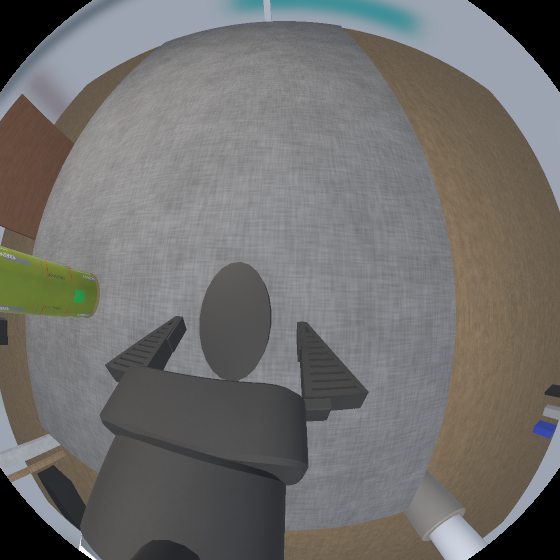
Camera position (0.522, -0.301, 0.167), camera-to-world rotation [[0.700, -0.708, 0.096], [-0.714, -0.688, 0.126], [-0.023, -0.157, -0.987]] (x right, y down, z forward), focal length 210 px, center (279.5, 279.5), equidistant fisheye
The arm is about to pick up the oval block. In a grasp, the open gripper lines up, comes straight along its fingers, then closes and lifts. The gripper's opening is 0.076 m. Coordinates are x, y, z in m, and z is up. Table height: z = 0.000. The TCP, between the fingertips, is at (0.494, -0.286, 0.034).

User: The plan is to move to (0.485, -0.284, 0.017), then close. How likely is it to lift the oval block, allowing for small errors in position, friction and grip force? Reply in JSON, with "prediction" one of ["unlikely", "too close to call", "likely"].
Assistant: {"prediction": "too close to call"}
